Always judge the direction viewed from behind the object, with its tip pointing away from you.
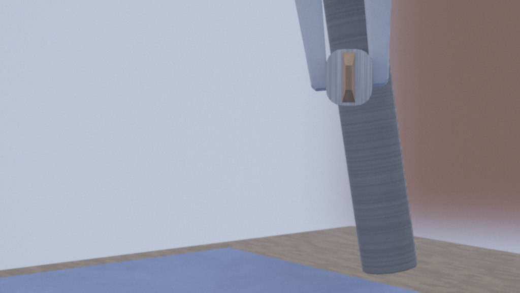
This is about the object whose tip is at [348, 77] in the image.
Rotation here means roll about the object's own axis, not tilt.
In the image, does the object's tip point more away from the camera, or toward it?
Toward
